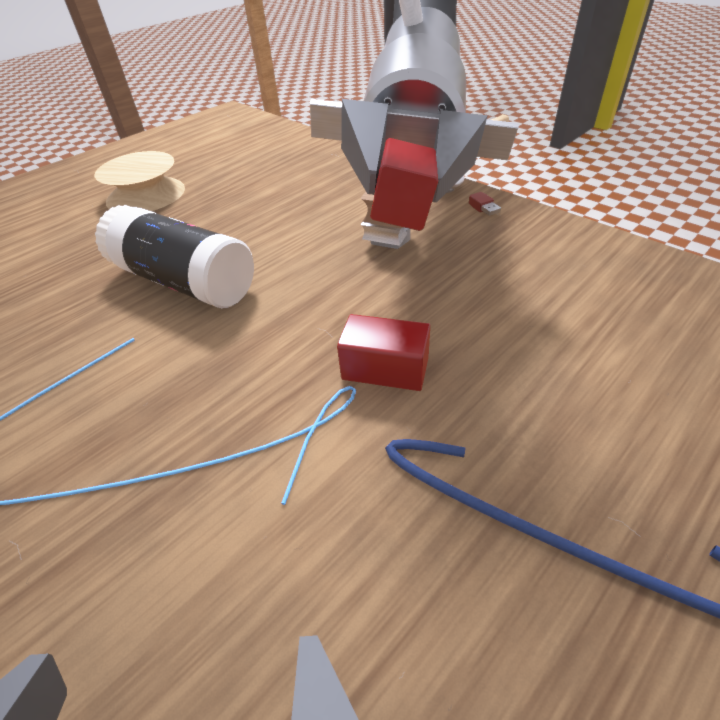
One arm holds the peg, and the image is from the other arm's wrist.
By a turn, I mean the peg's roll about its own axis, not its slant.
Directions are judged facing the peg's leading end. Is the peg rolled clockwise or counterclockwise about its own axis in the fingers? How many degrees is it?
7° clockwise

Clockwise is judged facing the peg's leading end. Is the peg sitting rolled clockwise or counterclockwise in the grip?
clockwise

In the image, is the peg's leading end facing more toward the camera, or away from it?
toward

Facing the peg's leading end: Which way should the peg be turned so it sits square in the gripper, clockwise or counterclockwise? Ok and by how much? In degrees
7° counterclockwise

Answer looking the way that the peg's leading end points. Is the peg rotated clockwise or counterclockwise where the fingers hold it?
counterclockwise
